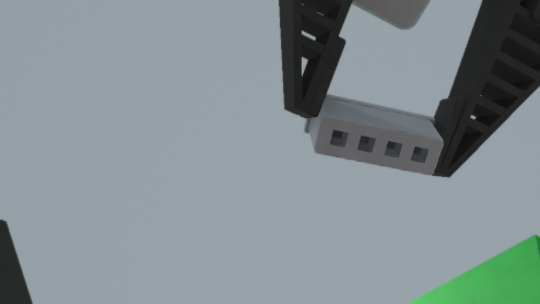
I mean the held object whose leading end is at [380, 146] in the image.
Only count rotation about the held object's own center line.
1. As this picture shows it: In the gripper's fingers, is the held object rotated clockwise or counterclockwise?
Counterclockwise
